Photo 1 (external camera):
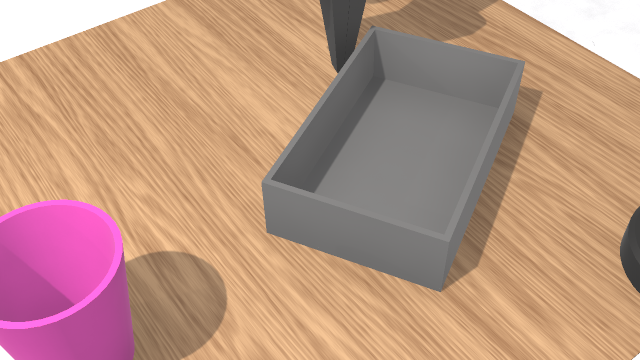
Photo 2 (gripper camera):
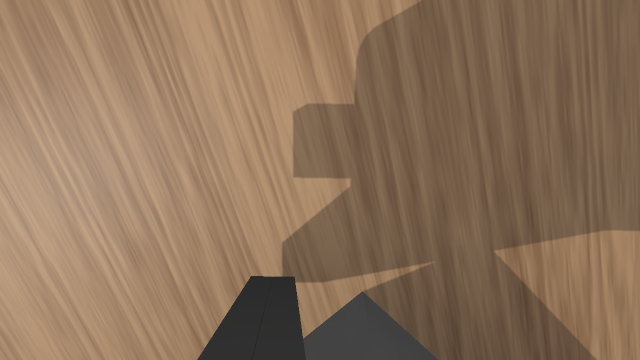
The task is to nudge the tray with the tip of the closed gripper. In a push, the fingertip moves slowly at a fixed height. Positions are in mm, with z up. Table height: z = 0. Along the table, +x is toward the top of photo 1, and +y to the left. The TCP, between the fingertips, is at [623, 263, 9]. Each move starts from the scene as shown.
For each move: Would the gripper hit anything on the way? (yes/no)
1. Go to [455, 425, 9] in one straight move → no
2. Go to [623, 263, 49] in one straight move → no
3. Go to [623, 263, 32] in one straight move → no
